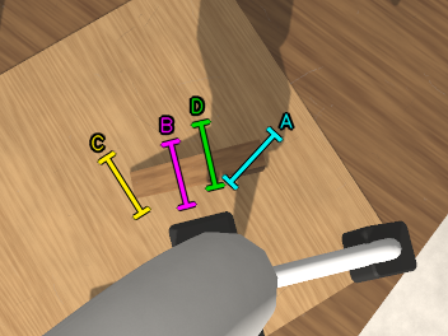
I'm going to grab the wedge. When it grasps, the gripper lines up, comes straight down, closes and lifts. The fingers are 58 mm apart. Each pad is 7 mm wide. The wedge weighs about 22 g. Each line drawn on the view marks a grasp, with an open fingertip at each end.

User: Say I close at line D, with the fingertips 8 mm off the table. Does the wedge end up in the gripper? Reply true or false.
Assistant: true
